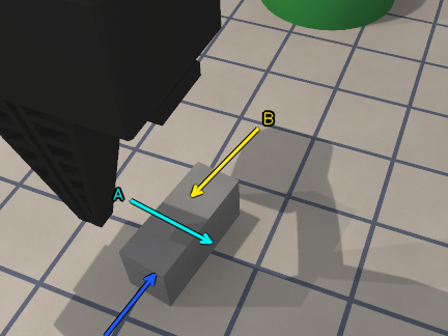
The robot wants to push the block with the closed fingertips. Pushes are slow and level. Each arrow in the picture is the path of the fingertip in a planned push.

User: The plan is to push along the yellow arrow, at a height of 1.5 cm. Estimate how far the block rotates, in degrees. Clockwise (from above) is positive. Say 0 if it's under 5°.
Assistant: -9
